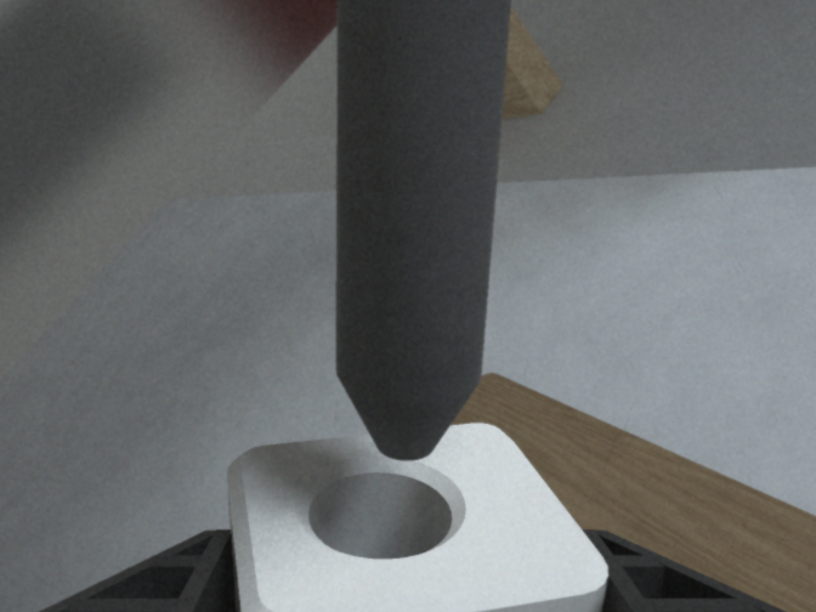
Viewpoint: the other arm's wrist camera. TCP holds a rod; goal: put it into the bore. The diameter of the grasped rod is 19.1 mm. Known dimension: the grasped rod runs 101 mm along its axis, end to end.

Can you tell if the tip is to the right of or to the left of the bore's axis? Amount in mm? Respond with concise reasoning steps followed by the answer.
Tip at (405, 445), bore at (380, 502)
Gap along the axis ≈ 11.7 mm
Pushed straight in, it lands at (402, 516)
Its miss has a component of 22.2 px to the right
Scale that way ≈ 6.95 px/mm
Offset = 22.2 / 6.95 = 3.2 mm
=> Right, 3.2 mm

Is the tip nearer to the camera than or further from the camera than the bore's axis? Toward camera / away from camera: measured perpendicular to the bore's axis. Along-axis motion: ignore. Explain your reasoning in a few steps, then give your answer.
Tip at (405, 445), bore at (380, 502)
Gap along the axis ≈ 11.7 mm
Pushed straight in, it lands at (402, 516)
Its miss has a component of 13.5 px nearer to the camera
Scale that way ≈ 4.23 px/mm
Offset = 13.5 / 4.23 = 3.2 mm
=> Nearer

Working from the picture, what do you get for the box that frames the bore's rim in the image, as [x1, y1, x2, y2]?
[308, 462, 452, 549]

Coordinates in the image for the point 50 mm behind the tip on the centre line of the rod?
(421, 62)

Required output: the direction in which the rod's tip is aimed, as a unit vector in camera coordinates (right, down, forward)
[-0.02, 0.93, 0.35]
